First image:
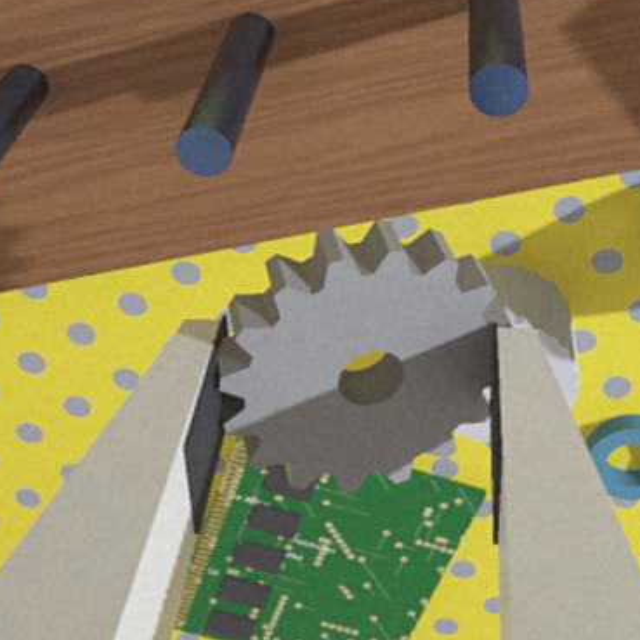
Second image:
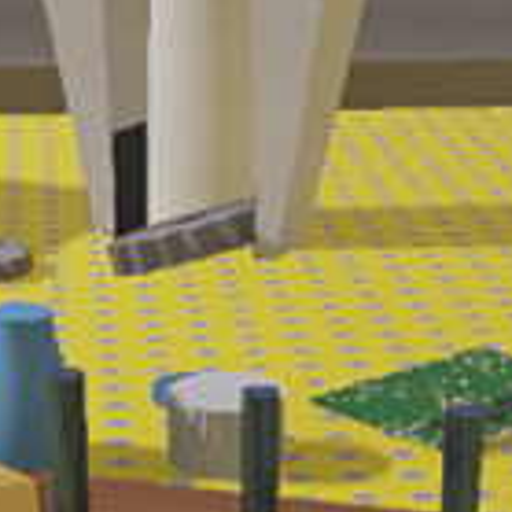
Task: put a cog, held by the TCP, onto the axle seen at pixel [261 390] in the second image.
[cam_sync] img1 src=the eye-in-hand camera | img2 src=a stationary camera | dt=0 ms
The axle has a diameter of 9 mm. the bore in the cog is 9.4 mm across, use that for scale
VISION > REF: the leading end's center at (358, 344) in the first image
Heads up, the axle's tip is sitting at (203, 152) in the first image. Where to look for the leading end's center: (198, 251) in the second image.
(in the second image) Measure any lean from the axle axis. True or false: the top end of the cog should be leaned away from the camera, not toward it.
False
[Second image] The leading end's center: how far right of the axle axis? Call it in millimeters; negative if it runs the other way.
-15
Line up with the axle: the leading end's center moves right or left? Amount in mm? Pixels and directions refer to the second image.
right, 15 mm
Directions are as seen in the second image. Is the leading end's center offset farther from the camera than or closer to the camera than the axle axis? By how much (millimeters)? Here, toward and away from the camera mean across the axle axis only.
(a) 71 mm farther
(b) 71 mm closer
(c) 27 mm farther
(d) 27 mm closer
c
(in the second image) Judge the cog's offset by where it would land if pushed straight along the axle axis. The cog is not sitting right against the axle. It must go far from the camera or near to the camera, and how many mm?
Near to the camera, by 27 mm.
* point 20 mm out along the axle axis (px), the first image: (175, 223)
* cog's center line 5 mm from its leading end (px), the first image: (367, 366)
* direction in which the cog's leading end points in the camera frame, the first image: [-0.26, -0.45, 0.85]
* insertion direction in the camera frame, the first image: [0.05, -0.47, 0.88]
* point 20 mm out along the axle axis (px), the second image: (262, 306)
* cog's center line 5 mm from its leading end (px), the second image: (192, 231)
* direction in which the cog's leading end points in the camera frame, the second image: [0.27, 0.93, 0.27]
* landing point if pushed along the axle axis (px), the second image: (198, 353)
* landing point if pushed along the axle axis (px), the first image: (371, 243)
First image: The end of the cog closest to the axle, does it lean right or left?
It leans left.
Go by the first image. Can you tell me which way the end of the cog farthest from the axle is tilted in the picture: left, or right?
Right
